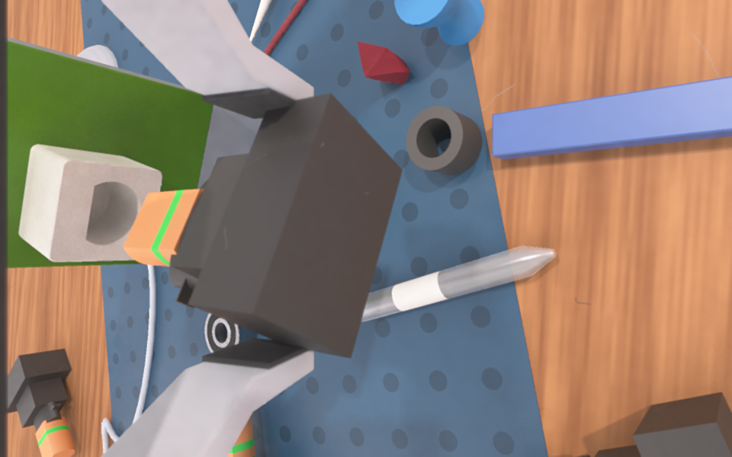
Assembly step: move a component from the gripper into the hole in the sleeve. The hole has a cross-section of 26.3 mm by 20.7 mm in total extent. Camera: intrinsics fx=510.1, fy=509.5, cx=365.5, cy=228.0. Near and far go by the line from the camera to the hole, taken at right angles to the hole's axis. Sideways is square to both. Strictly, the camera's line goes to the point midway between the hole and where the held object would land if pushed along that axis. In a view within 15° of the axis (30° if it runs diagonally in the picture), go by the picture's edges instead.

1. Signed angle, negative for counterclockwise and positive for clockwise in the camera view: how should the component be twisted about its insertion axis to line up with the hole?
-25°
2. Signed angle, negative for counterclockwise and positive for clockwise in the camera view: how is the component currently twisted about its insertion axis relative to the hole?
25°
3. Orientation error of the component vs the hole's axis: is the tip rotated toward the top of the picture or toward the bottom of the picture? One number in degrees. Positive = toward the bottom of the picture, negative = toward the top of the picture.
15
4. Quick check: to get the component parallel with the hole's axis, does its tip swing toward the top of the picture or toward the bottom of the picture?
Up
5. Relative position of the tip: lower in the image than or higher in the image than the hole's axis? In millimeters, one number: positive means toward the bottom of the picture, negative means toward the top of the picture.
-2.7
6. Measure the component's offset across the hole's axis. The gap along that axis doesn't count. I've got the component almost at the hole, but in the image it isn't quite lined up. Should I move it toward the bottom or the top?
bottom
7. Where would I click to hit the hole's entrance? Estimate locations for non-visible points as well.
[109, 214]
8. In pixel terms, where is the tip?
[152, 228]
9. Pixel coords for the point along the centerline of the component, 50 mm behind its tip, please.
[244, 228]
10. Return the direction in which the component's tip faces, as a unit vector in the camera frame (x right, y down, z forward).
[-0.80, 0.00, 0.60]
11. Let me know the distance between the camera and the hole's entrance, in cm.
22.6 cm
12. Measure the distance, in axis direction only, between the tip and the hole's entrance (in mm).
31.3 mm
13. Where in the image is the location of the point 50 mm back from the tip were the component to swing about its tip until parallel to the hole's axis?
[237, 274]
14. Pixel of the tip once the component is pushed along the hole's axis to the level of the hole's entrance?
[111, 206]
